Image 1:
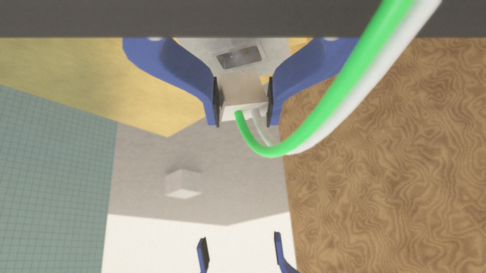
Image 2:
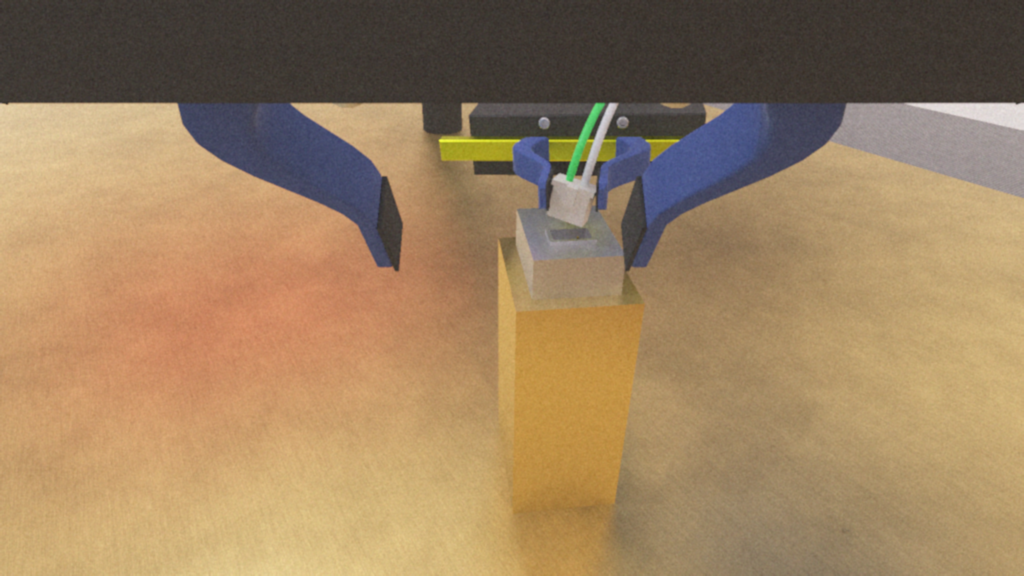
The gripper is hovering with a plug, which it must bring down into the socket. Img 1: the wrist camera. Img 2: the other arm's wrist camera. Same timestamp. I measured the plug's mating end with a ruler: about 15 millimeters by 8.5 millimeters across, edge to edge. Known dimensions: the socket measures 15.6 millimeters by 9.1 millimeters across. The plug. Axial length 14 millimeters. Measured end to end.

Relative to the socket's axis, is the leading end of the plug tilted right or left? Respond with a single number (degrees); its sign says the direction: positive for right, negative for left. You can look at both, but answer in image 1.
-11
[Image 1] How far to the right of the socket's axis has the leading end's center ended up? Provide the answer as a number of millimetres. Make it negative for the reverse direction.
-1.9
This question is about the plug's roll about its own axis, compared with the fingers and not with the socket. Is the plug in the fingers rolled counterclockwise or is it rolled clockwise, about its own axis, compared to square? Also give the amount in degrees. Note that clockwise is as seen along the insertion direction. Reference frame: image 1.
Clockwise, 11°
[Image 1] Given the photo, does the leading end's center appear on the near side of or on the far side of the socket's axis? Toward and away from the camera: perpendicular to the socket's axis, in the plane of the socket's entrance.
Far side
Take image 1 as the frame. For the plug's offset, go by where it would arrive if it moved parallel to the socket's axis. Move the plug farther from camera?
No
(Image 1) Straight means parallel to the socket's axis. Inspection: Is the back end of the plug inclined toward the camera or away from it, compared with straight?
The back end is inclined 3° toward the camera.
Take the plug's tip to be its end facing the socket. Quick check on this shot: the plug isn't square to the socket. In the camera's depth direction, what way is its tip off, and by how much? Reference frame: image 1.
Away from the camera, 3°
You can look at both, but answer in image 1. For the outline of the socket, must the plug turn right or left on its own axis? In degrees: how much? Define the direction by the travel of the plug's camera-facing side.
Left, 29°
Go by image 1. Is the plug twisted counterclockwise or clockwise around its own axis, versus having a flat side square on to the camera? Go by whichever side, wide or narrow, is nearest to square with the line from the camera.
Clockwise
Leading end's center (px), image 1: [235, 79]
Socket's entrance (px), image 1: [239, 58]
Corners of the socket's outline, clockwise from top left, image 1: [215, 55], [256, 45], [262, 60], [223, 70]
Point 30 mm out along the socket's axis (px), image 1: [245, 130]
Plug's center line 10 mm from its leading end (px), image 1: [242, 101]
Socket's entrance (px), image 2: [570, 233]
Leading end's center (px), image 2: [566, 217]
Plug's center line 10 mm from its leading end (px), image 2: [573, 193]
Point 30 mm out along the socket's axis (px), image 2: [575, 161]
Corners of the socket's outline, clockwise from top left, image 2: [549, 229], [587, 227], [592, 238], [553, 240]
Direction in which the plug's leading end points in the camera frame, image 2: [-0.21, 0.84, 0.49]
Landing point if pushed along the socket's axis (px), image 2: [565, 235]
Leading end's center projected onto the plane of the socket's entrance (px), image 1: [234, 62]
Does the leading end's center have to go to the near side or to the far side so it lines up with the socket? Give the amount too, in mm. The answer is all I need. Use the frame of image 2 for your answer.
Far side, 2.0 mm
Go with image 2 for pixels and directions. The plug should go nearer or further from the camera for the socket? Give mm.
Further, 2.0 mm.
